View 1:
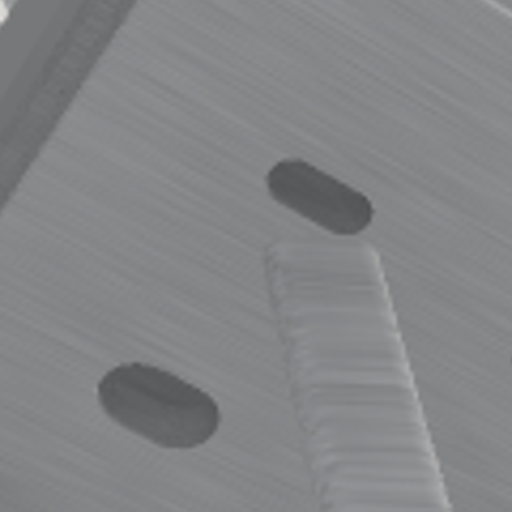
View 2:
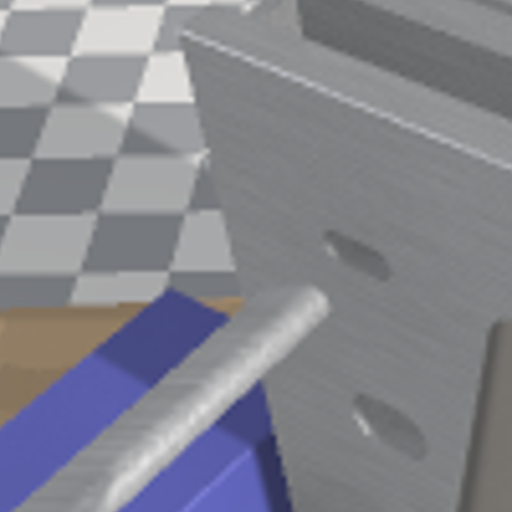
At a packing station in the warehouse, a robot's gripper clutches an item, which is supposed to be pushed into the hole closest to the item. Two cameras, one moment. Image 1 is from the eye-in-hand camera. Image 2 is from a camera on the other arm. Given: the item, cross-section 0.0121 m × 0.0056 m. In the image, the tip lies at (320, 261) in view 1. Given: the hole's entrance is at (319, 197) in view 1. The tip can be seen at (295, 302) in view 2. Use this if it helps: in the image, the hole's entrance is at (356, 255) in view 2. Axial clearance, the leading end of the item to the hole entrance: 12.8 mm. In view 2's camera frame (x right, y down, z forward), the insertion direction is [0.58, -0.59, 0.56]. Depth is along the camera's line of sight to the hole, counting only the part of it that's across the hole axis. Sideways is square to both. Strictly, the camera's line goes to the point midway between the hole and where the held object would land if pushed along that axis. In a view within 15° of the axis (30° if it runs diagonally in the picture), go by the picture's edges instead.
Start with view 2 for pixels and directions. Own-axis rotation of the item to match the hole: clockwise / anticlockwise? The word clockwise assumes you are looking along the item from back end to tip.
Clockwise
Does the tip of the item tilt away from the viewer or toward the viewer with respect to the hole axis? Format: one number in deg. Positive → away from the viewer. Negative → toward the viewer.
10
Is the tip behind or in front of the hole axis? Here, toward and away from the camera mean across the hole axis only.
In front
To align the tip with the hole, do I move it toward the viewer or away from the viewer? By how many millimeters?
Away, 0.8 mm
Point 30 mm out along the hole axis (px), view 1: (309, 375)
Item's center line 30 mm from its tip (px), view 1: (365, 443)
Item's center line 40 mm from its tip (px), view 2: (108, 472)
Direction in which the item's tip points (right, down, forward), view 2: [0.48, -0.53, 0.69]
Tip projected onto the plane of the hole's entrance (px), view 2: (355, 249)
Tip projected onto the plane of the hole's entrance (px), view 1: (324, 190)
